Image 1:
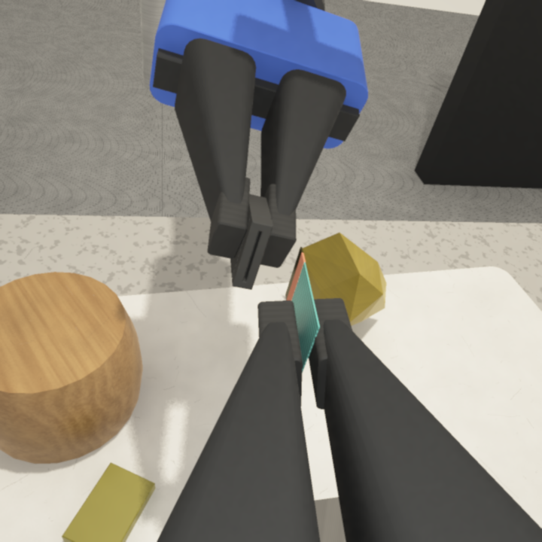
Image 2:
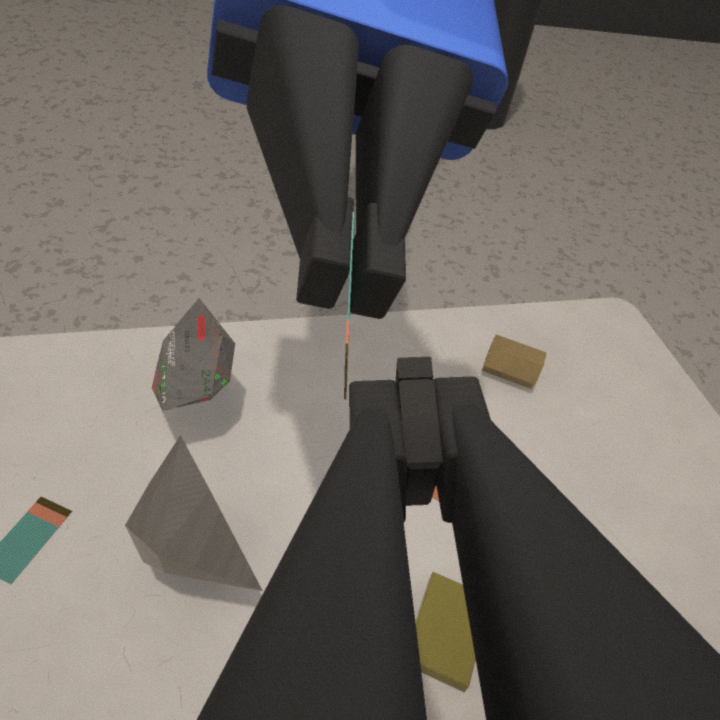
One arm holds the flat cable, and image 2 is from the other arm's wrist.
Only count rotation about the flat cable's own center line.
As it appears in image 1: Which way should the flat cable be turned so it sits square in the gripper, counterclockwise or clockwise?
counterclockwise
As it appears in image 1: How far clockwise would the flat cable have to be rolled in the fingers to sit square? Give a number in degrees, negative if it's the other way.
-15.2
